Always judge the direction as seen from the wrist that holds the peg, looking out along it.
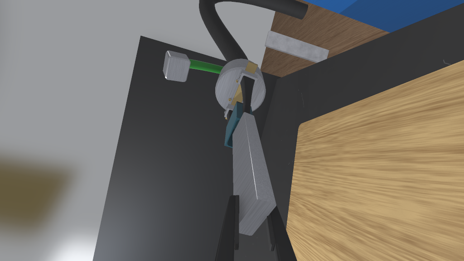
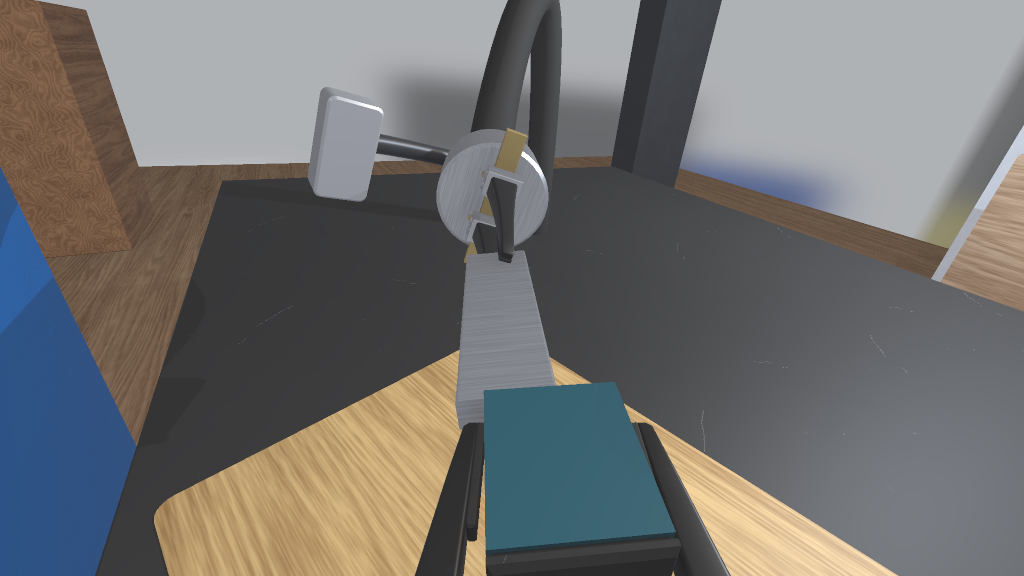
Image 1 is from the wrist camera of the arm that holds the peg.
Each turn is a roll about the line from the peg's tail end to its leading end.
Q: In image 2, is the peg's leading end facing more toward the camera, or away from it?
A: Toward
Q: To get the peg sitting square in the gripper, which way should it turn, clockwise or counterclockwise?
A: Counterclockwise
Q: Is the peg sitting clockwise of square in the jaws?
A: Yes
